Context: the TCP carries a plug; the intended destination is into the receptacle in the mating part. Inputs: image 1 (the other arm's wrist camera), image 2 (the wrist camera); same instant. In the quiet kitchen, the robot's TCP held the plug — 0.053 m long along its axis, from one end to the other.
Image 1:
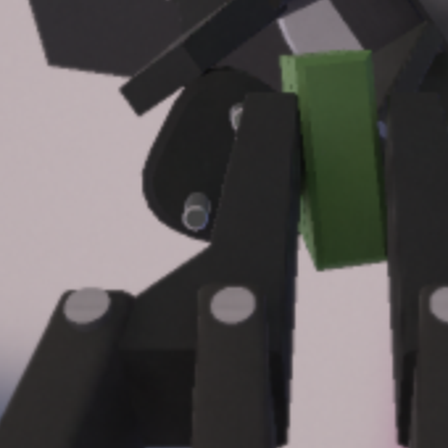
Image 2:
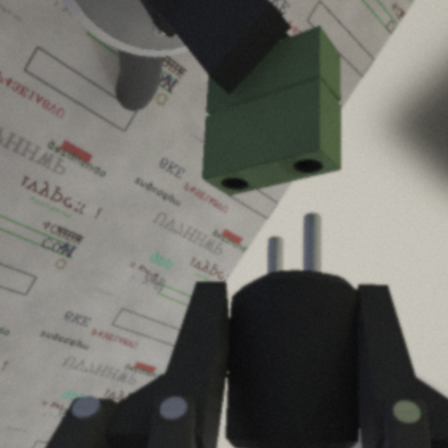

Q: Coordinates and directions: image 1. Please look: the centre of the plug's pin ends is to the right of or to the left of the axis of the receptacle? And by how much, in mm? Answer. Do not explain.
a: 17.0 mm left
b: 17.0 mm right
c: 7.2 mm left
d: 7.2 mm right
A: a
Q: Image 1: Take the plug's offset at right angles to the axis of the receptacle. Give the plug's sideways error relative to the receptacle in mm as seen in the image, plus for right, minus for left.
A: -17.0 mm
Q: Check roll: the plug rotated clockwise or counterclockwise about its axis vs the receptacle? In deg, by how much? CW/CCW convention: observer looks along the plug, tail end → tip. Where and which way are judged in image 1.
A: Counterclockwise, 32°
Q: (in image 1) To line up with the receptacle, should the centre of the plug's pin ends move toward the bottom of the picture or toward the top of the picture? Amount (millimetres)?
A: Up, 5.7 mm
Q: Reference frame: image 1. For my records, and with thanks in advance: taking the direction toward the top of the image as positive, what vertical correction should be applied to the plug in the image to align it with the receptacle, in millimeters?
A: +5.7 mm
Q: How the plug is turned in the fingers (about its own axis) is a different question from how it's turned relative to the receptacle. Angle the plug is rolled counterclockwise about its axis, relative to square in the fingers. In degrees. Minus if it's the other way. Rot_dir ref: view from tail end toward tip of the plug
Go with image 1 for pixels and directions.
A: -28
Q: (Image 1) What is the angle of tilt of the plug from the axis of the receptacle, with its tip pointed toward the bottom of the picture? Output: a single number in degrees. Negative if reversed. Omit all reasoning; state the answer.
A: 0
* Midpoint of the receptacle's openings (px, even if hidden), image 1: (320, 139)
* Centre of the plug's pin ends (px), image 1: (219, 169)
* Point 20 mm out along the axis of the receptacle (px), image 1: (308, 128)
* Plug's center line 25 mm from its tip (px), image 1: (219, 152)
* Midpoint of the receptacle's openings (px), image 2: (270, 175)
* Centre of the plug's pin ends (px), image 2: (293, 227)
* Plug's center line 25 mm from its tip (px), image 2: (291, 326)
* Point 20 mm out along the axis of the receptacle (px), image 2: (267, 262)
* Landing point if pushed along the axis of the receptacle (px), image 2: (293, 206)
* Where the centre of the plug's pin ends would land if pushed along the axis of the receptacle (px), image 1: (219, 174)
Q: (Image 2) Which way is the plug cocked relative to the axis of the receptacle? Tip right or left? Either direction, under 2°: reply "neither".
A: neither
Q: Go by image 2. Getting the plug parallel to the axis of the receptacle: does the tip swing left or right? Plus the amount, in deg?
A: 0°
